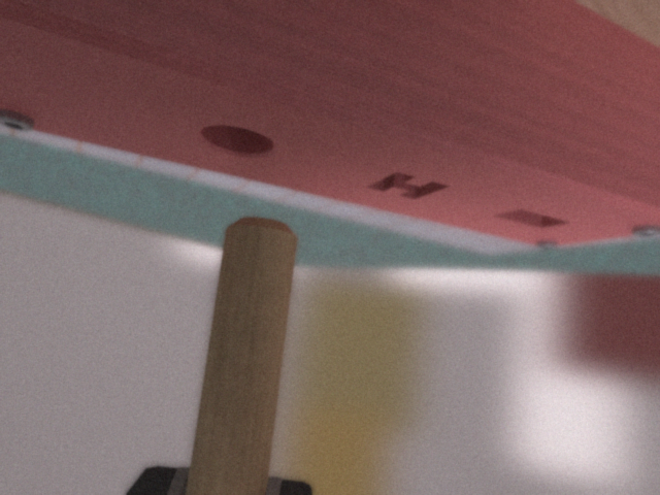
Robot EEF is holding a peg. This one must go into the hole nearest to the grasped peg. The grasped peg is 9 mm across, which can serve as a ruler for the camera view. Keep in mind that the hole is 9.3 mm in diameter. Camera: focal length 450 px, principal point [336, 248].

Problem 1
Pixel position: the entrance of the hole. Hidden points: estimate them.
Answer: [237, 143]
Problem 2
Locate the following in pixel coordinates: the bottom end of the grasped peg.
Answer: [263, 222]
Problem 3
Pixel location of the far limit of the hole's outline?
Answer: [237, 155]
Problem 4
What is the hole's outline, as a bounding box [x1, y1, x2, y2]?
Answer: [200, 127, 273, 156]
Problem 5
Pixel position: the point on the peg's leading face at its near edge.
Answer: [265, 217]
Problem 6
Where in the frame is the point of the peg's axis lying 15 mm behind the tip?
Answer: [247, 344]
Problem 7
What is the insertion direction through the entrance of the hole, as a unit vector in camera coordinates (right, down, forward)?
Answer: [0.11, -0.98, 0.17]
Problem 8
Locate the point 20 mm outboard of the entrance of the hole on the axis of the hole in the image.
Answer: [214, 297]
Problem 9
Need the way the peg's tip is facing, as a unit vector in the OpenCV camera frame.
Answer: [0.11, -0.98, 0.17]
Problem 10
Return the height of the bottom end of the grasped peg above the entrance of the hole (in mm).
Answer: 10.1
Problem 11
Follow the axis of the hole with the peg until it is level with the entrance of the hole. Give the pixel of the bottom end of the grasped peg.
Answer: [274, 146]
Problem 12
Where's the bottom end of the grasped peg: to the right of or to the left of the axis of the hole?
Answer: Right
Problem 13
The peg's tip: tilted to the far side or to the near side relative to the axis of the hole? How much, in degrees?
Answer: 0°
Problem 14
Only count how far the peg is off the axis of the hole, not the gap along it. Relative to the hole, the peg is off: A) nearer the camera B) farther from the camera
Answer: A
